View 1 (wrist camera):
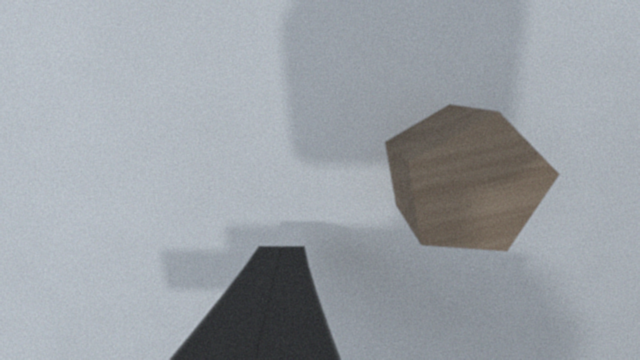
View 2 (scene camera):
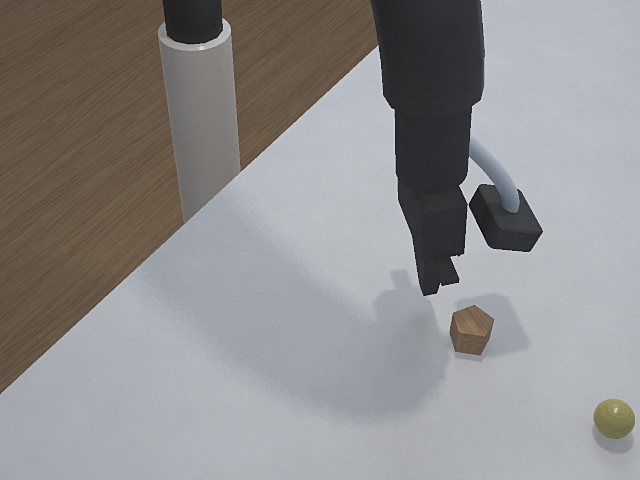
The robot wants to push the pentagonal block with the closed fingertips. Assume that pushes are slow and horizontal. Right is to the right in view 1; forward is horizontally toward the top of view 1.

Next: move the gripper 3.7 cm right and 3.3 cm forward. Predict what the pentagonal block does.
It slides, and turns clockwise by about 25° (seen from above).

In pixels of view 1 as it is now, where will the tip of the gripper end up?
[422, 148]

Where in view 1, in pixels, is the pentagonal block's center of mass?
[454, 176]

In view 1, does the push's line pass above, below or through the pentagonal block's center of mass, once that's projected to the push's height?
Above it

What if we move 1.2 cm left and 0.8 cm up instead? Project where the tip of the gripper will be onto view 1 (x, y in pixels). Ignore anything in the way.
[232, 278]

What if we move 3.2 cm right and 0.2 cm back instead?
[395, 269]
